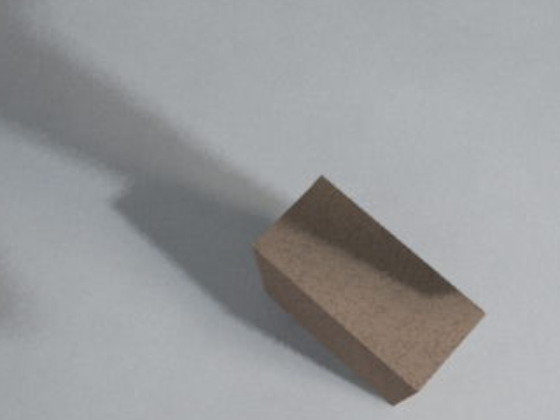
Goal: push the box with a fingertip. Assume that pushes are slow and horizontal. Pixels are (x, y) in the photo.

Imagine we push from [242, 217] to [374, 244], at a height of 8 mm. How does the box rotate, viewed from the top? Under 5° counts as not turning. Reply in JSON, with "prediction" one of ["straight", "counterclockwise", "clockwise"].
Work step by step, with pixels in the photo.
In the photo, it goes mostly right.
The center of mass is at [360, 302]. Projected to the push's height, it's at [356, 314].
The push's line passes above the center of mass.
Pushing right, above the center of mass, turns it clockwise.
Answer: {"prediction": "clockwise"}
